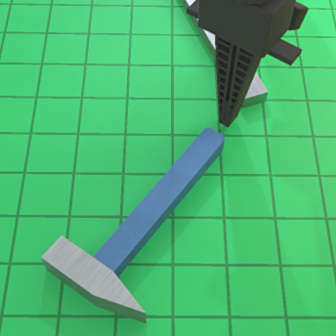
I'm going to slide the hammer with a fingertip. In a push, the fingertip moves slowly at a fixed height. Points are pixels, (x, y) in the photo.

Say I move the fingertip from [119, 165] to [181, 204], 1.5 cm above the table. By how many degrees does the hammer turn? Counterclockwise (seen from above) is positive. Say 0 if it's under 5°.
-21
